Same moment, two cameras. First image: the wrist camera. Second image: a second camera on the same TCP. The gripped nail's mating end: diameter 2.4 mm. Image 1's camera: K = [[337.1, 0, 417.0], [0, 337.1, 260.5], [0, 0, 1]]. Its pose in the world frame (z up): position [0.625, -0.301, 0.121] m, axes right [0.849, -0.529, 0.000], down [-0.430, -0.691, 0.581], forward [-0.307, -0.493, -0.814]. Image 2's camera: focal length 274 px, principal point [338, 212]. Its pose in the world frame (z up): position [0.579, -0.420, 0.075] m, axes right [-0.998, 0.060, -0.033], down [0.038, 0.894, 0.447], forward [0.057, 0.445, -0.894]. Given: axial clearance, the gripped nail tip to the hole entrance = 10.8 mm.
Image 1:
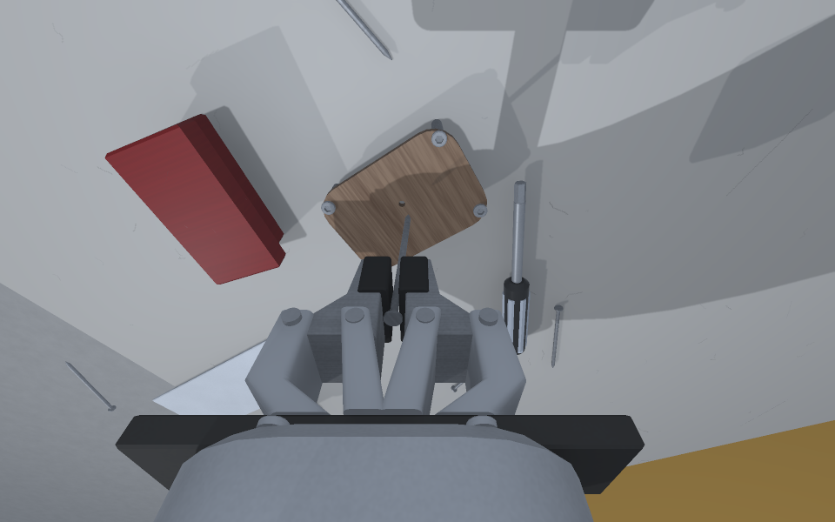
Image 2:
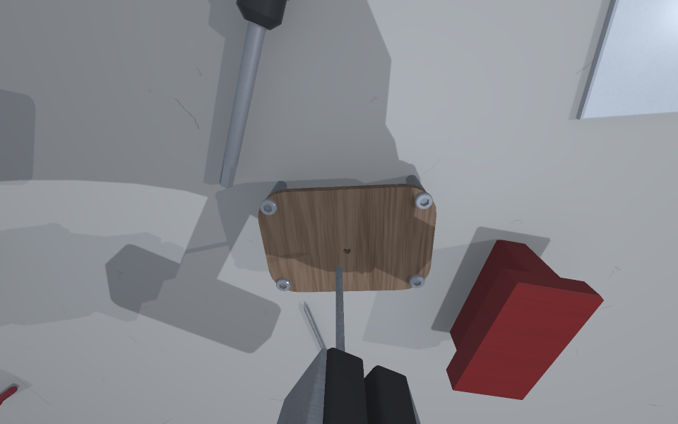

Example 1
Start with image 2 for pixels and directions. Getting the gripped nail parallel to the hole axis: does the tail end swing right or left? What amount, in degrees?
Left, 2 deg
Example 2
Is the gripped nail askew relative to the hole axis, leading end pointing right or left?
Left
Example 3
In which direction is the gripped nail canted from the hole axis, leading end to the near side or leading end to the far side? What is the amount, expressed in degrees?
Near side, 1 deg
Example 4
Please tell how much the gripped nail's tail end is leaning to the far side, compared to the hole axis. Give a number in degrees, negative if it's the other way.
1
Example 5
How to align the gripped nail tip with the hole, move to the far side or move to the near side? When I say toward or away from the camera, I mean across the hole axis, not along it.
Far side
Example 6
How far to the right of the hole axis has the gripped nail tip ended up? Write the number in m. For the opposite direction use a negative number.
-0.003
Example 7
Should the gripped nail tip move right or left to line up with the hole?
Right
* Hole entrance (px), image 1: [401, 203]
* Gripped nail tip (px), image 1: [408, 214]
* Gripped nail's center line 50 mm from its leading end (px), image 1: [397, 290]
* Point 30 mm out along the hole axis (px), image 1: [399, 238]
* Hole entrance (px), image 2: [346, 250]
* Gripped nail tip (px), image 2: [339, 263]
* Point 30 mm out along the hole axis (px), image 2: [346, 305]
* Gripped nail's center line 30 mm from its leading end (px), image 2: [340, 331]
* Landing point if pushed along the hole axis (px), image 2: [339, 247]
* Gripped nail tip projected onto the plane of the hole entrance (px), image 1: [409, 203]
